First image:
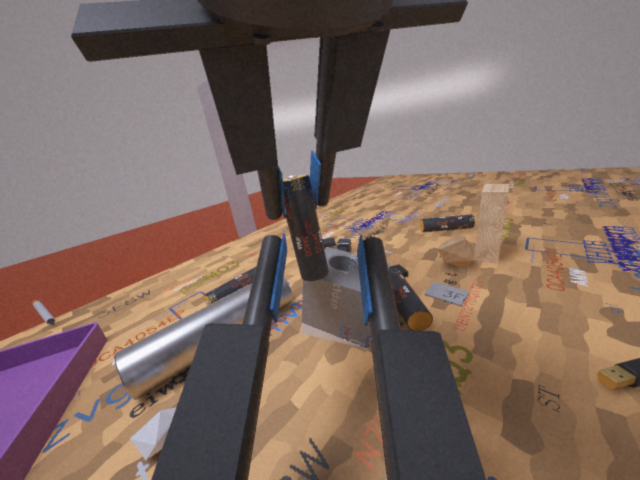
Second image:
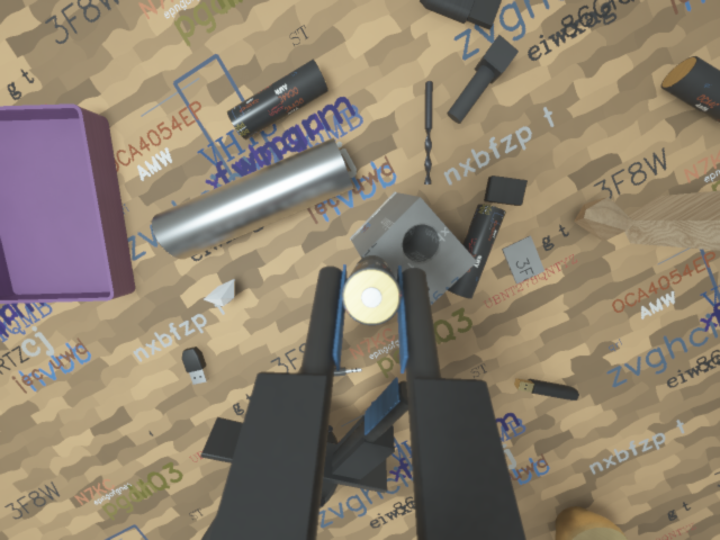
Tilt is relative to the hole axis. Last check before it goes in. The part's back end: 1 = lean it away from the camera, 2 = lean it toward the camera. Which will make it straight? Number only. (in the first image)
2
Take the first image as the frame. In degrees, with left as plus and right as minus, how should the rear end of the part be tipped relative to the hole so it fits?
-15°
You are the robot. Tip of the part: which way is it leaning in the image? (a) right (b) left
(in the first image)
a
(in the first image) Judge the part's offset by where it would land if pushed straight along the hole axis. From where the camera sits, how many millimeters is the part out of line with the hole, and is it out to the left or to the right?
20.9 mm, to the left
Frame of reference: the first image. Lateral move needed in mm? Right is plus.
20.9 mm
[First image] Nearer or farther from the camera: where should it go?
farther
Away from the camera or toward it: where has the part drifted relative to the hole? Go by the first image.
Toward it
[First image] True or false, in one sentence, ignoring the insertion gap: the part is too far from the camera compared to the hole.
False, it is not too far from the camera.
